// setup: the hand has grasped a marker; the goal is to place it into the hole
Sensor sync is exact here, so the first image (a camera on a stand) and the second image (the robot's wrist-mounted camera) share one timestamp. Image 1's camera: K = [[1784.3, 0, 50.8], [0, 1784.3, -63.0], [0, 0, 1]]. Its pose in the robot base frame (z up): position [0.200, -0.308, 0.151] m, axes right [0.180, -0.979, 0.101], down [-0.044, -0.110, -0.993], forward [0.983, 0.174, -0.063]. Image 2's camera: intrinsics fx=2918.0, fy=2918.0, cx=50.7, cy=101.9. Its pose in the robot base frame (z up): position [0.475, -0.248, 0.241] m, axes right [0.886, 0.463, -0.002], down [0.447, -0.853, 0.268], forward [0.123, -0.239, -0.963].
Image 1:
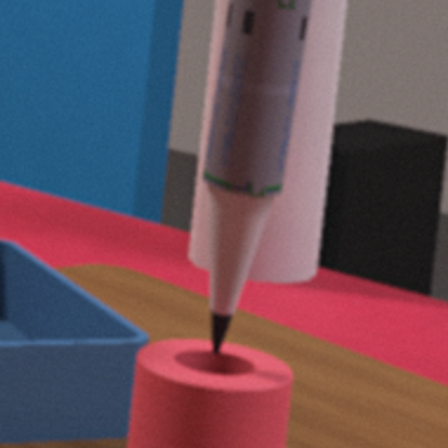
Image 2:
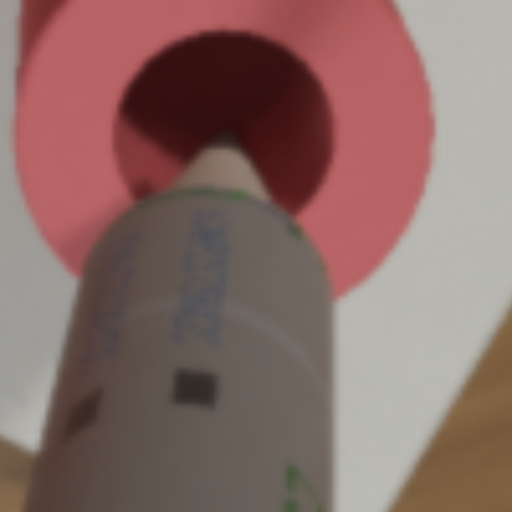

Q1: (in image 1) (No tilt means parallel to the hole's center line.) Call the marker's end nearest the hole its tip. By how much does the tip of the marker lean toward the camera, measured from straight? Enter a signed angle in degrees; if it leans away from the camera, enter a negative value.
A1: -5°
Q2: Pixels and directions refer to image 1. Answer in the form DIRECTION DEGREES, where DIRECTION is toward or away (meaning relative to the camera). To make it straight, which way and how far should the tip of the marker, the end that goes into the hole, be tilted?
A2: toward 5
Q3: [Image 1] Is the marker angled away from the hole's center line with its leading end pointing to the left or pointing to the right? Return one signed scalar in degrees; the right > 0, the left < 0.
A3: -3
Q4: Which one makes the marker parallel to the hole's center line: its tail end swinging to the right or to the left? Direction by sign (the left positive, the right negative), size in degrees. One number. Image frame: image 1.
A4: 3
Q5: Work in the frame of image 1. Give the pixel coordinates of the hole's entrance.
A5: (214, 362)
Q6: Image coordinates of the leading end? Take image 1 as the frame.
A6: (215, 351)
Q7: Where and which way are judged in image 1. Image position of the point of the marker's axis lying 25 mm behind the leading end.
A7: (237, 215)
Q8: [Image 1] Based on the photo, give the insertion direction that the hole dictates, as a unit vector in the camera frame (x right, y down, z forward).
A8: [-0.10, 0.99, 0.06]
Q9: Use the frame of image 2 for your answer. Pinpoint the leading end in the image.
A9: (224, 144)
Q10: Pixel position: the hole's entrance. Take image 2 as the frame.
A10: (224, 137)
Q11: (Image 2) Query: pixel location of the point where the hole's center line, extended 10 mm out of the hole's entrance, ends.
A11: (233, 183)
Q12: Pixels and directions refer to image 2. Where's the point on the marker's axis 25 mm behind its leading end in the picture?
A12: (209, 273)
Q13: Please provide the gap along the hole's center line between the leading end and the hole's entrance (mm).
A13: 1.9 mm
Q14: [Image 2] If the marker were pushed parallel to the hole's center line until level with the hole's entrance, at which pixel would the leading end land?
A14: (223, 136)
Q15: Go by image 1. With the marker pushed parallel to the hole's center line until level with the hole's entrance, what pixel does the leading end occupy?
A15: (214, 362)
